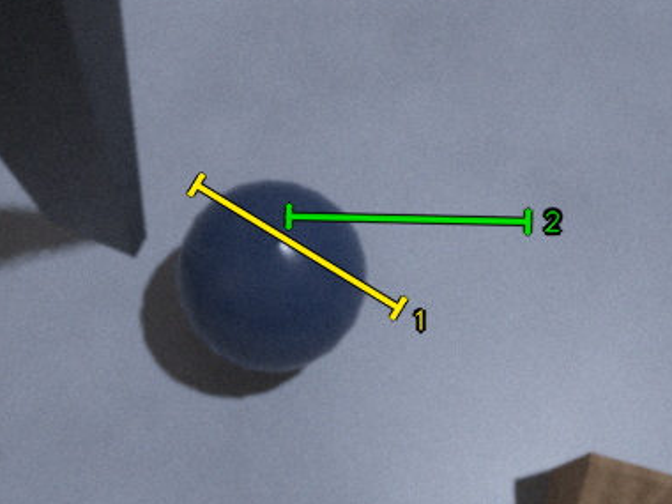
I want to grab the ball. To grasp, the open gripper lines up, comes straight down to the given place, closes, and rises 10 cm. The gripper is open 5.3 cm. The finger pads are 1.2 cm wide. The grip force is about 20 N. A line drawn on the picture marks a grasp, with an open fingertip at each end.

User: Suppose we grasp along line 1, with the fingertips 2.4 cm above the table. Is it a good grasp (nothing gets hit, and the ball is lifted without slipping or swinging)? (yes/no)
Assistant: yes
